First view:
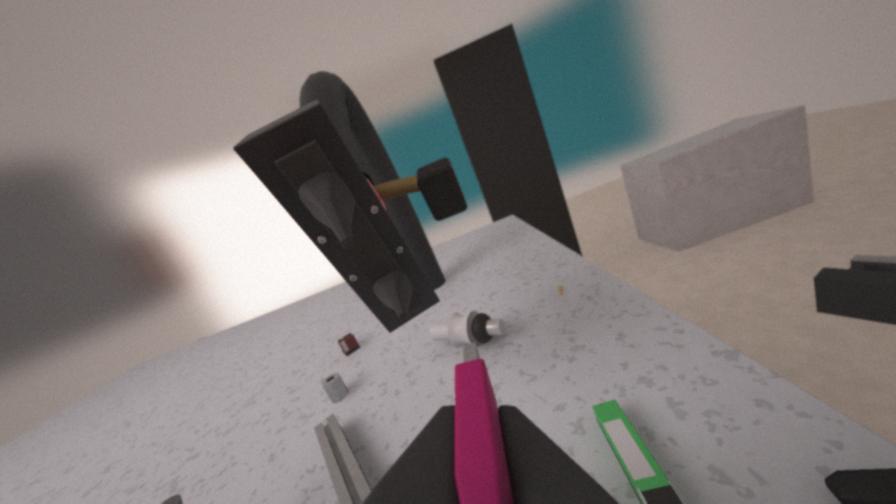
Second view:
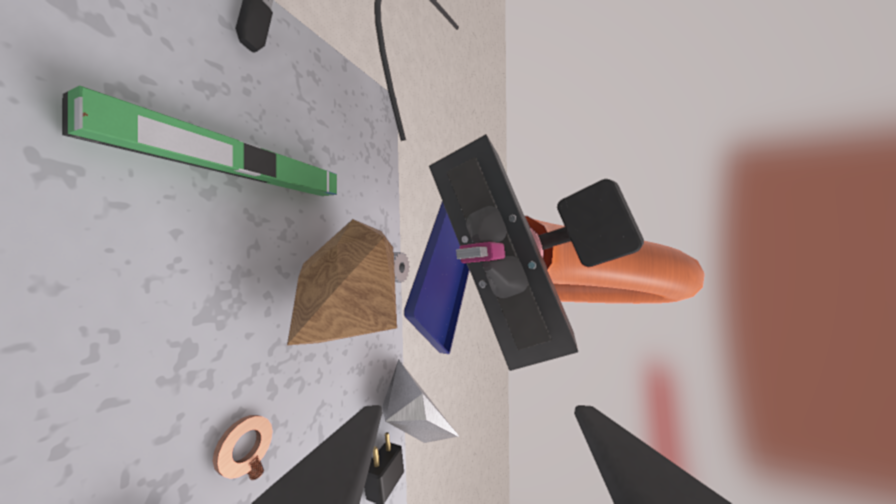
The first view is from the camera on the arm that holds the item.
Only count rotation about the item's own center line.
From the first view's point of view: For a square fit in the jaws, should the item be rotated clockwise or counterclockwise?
Clockwise
